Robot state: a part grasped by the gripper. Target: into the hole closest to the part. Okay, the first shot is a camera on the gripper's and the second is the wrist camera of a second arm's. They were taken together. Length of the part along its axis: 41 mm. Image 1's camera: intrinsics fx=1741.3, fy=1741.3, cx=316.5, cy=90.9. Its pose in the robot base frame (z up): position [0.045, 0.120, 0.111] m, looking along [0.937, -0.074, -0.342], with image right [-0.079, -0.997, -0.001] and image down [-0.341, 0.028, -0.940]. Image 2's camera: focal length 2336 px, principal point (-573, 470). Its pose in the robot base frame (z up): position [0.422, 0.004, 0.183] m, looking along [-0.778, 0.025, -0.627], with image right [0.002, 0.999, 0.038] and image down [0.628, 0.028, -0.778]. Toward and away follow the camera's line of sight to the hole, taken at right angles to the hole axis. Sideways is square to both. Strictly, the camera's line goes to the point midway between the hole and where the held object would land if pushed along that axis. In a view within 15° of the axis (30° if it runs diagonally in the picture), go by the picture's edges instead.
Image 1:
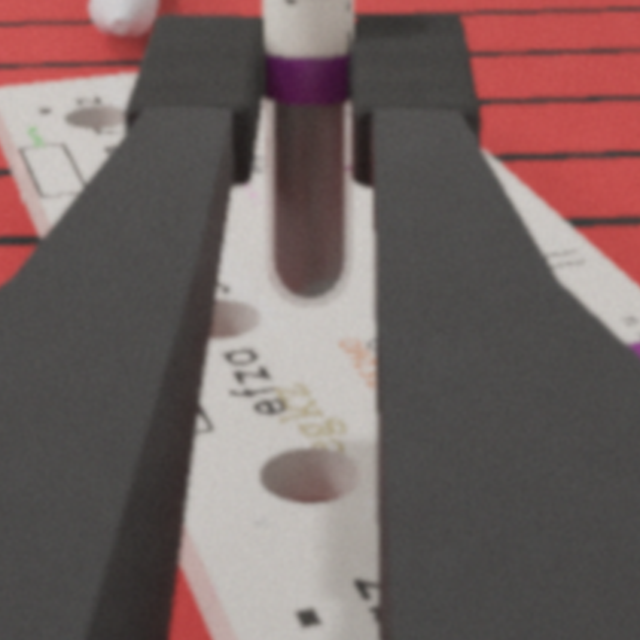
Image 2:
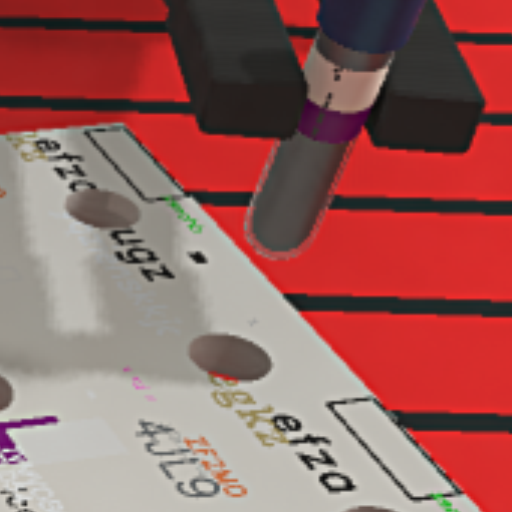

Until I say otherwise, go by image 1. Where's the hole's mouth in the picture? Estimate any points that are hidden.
(310, 474)
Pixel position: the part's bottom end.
(309, 305)
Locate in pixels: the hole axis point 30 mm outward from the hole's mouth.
(309, 190)
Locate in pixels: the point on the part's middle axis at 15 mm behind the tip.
(309, 150)
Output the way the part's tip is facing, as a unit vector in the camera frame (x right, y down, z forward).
[0.00, 0.99, 0.17]
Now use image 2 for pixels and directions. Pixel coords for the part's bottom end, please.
(270, 249)
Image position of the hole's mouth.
(229, 357)
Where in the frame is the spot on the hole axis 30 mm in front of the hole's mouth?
(296, 146)
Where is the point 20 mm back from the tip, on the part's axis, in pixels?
(324, 118)
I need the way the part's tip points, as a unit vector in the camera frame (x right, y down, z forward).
[-0.02, 0.65, 0.76]
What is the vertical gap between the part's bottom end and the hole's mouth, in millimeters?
17.2
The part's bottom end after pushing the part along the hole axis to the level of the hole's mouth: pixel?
(233, 367)
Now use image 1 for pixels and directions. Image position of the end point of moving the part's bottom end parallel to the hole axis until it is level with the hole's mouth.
(309, 463)
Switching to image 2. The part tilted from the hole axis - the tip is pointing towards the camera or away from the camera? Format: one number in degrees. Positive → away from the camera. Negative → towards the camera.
9.7
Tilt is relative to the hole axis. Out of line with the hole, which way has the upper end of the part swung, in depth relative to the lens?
Toward the lens
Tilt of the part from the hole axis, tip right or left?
left
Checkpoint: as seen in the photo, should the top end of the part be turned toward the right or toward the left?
left
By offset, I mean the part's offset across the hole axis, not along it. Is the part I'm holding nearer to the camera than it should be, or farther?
It's nearer than it should be.
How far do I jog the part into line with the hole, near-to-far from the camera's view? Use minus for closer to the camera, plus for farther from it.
+2.0 mm
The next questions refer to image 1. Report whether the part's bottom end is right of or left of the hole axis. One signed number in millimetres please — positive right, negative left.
0.0
